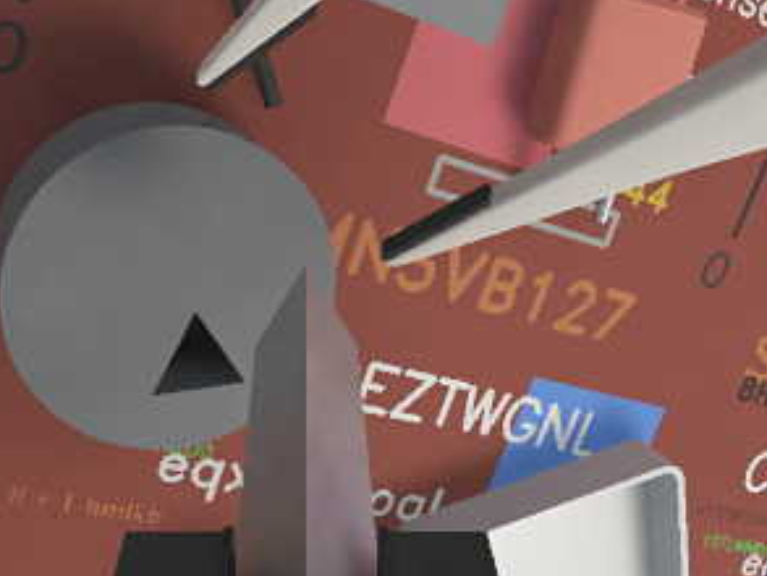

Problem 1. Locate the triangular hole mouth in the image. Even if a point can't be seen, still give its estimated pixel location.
[198, 363]
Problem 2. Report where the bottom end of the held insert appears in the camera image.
[306, 318]
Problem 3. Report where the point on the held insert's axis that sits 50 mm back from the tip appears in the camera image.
[306, 452]
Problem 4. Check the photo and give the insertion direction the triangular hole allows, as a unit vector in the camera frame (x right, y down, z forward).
[-0.31, -0.33, 0.89]
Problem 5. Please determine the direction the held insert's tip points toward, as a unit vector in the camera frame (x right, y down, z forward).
[0.00, -0.41, 0.91]
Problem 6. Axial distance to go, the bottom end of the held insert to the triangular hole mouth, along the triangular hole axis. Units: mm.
41 mm
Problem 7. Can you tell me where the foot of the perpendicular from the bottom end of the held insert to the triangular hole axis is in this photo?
[242, 439]
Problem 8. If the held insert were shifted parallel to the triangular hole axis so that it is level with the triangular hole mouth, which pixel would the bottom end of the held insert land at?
[251, 258]
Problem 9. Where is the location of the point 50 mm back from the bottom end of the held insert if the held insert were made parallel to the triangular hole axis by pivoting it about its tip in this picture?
[405, 427]
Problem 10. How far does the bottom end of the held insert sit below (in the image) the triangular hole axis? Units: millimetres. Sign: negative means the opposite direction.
-25
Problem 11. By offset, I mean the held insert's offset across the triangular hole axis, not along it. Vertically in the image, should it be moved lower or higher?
Lower
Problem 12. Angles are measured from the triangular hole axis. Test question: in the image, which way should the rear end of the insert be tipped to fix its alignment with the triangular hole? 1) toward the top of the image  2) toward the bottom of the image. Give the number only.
1
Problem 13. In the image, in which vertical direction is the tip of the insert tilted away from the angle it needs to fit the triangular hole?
Up
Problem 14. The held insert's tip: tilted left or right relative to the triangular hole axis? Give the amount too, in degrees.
Right, 18°
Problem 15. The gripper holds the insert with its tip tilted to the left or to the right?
The tip is tilted to the right.
